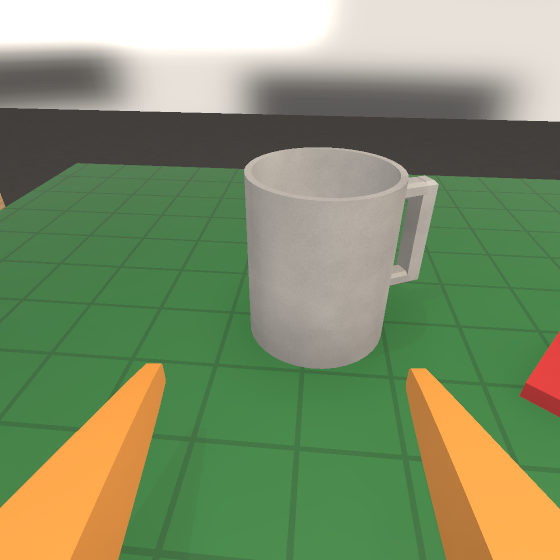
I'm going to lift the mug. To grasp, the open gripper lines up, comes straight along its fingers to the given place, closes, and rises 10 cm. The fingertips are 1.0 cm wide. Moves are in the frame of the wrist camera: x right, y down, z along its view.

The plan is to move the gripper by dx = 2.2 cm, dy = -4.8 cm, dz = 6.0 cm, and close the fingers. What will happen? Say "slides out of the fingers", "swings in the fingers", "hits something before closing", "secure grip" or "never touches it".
secure grip
